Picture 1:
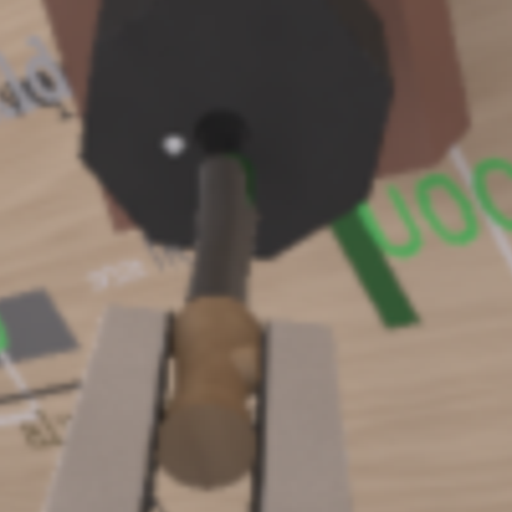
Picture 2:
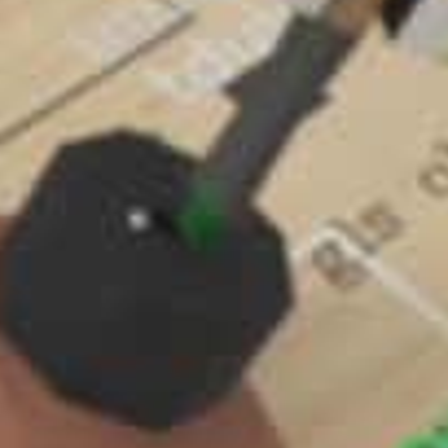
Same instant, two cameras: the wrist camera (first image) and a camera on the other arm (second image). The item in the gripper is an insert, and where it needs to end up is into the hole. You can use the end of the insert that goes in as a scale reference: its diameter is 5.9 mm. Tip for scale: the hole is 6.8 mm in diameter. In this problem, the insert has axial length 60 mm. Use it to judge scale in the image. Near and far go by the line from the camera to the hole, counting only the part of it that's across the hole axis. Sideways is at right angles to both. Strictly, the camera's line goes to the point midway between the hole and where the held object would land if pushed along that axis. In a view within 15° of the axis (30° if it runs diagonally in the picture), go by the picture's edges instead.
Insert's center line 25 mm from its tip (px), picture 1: [221, 270]
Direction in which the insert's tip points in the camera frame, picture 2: [-0.45, 0.69, 0.57]
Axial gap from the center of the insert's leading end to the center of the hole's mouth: 3 mm
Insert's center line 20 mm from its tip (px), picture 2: [263, 123]
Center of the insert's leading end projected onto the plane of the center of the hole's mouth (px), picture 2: [184, 246]
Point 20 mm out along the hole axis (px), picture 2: [242, 120]
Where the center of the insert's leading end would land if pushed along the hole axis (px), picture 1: [230, 163]
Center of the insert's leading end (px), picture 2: [195, 231]

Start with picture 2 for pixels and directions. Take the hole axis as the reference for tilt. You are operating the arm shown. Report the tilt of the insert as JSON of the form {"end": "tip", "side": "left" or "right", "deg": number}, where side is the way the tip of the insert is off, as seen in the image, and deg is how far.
{"end": "tip", "side": "right", "deg": 2}

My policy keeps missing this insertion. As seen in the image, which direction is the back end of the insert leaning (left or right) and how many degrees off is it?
Left, 2 degrees
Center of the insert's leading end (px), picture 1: [230, 173]

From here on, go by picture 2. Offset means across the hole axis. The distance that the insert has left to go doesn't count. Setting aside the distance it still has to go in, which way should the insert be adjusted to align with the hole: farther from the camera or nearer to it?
Farther
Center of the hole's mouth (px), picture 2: [171, 224]
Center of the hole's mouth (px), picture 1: [221, 133]
